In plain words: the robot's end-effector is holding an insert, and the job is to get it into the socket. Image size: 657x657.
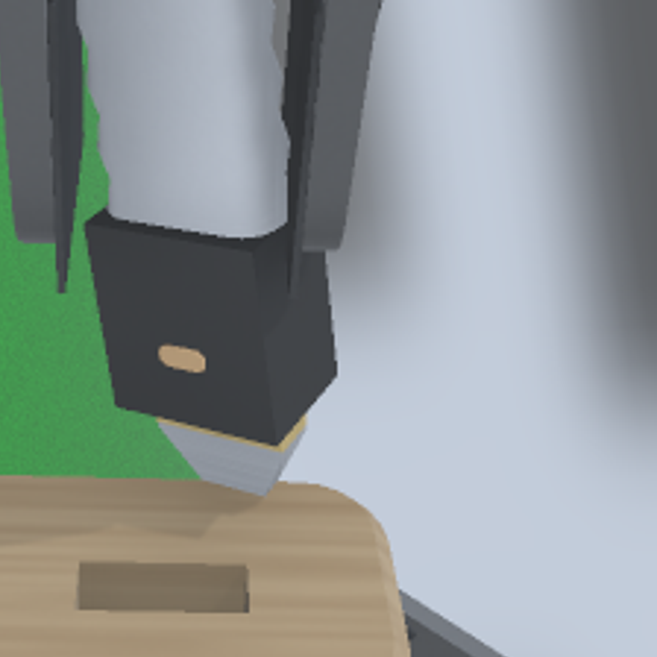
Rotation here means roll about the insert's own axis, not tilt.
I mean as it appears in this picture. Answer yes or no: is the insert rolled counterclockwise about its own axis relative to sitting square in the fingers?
No
